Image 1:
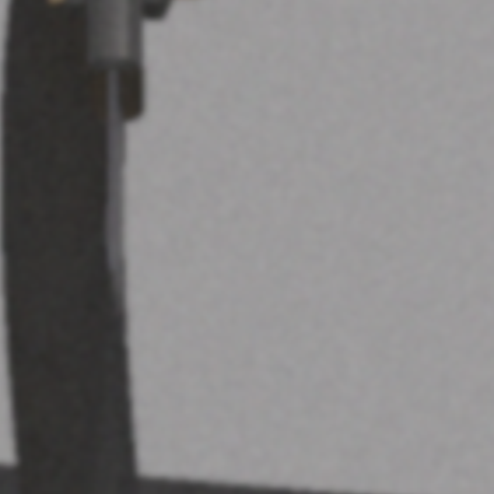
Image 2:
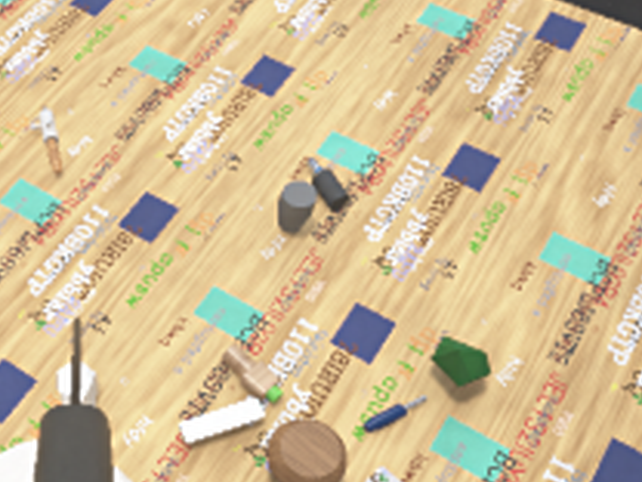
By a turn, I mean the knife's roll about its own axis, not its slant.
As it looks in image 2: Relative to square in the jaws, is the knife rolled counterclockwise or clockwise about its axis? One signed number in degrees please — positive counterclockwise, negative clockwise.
0
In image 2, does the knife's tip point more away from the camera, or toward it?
away
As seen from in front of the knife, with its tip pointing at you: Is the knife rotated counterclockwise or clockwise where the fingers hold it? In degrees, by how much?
0°
